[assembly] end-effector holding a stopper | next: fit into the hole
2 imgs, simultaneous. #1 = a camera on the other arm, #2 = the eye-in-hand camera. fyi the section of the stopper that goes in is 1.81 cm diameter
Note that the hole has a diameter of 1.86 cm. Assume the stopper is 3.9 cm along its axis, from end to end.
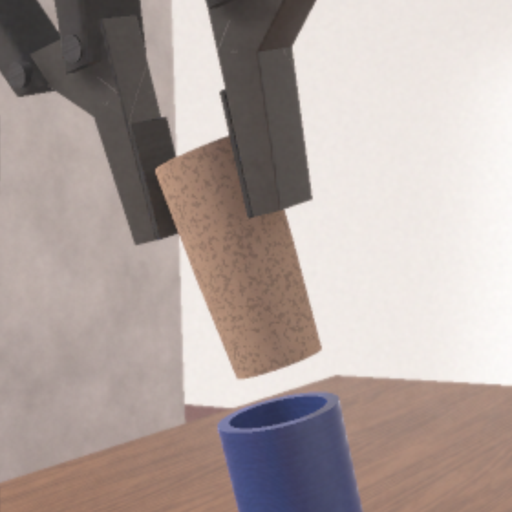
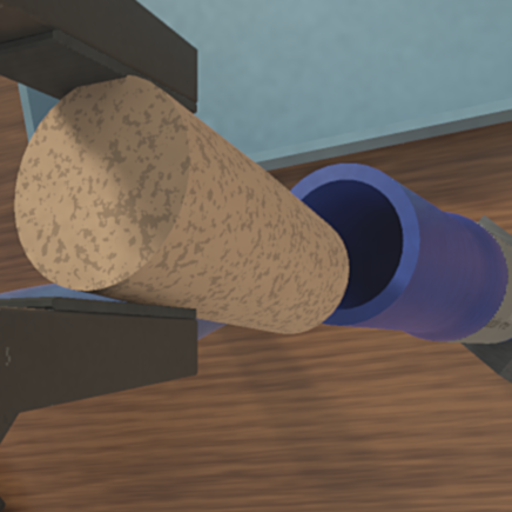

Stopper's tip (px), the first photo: (278, 363)
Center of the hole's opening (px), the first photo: (277, 411)
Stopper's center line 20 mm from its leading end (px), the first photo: (242, 255)
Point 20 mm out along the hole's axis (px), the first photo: (253, 307)
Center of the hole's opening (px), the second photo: (340, 244)
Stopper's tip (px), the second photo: (292, 274)
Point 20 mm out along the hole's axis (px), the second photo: (277, 223)
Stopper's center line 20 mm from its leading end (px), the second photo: (212, 236)
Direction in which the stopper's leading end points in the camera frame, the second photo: [0.44, 0.13, 0.89]
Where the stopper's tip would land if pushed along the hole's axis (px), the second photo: (322, 280)
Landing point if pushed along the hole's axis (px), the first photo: (290, 415)
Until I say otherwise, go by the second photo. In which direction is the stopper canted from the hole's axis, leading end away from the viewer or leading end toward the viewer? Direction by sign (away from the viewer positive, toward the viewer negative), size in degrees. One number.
-2
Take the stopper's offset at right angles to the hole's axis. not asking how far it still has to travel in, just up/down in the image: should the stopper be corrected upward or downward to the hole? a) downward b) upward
b
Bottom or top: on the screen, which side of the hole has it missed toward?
bottom
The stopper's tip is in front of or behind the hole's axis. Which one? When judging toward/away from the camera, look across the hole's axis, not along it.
Behind
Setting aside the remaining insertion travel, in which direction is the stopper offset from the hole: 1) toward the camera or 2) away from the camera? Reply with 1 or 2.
2
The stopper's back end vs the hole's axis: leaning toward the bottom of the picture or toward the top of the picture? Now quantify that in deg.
6 degrees up
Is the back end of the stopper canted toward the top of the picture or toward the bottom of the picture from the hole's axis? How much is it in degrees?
6 degrees up
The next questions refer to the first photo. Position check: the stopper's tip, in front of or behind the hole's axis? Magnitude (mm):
5.3 mm in front
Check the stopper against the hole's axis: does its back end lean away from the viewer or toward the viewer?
Away
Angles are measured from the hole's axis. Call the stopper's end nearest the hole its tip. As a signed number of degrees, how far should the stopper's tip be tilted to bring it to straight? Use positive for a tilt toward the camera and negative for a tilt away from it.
-4°
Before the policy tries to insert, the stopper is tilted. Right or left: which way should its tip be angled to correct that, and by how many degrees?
Left, 6 degrees
